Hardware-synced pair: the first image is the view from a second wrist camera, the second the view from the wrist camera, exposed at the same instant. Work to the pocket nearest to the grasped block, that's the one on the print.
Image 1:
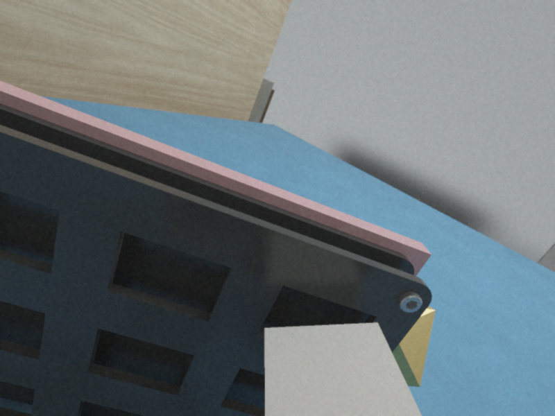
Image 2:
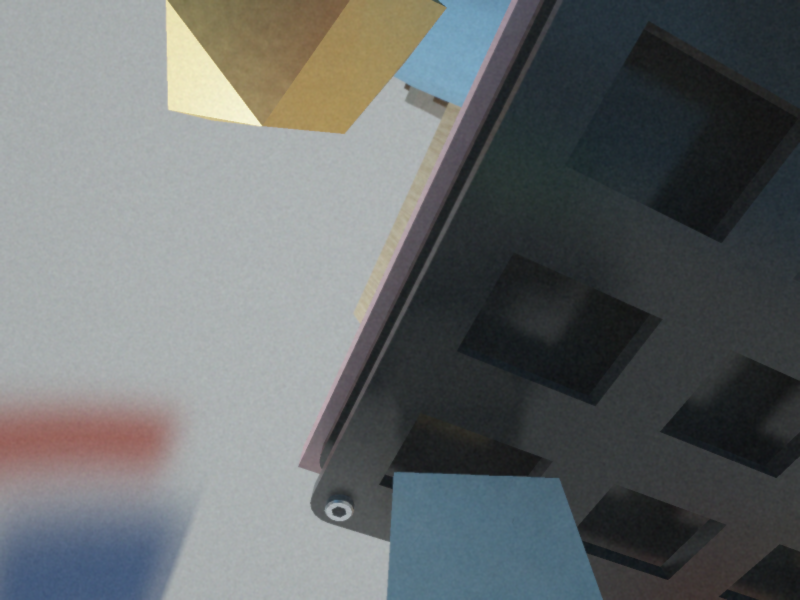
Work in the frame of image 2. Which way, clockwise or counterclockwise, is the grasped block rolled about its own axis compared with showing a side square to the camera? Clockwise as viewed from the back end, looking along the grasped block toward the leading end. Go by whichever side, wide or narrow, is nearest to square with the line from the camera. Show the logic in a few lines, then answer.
Across its leading end, its midline runs from (398, 506) to (544, 512)
Square to the camera, that would run from (399, 514) to (545, 503)
So it's rolled about 9° clockwise
Answer: Clockwise

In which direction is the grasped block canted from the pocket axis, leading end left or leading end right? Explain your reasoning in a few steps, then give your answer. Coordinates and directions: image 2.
Leading end at (471, 509)
10 mm back along its center line: (478, 570)
If it were straight, that would be at (481, 569)
The difference has a component of 3.1 px left
At about 7.05 px/mm, that's 3.1 / 7.05 = 0.4 mm
Its back end leans asin(0.4 / 10) = 2° that way, so its leading end points right
Answer: Right

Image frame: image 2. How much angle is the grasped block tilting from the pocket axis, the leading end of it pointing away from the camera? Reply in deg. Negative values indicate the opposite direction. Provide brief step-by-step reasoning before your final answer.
If it were straight, the grasped block would be seen about 50° from end-on
It's seen about 52° from end-on
Its back end leans 52 - 50 = 2° away from the camera, so its leading end points towards the camera
Answer: -2

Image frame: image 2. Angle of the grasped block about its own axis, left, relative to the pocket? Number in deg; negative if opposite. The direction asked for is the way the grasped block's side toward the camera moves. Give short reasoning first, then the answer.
Across its leading end, its midline runs from (398, 506) to (544, 512)
Matched to the pocket, that would run from (404, 486) to (534, 531)
So it's rolled about 24° left
Answer: 24
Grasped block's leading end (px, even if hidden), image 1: (319, 351)
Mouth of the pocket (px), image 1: (315, 326)
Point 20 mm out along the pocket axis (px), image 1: (328, 404)
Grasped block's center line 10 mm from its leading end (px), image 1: (328, 391)
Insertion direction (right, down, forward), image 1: [0.00, -0.40, 0.92]
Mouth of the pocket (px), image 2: (464, 473)
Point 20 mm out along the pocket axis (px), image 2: (484, 586)
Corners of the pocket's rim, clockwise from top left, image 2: (420, 412), (553, 461), (503, 525), (378, 484)
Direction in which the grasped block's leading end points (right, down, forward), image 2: [0.04, -0.43, 0.90]
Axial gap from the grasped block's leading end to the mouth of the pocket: 7.6 mm
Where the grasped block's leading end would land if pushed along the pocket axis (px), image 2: (464, 473)
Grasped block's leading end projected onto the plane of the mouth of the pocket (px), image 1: (315, 326)
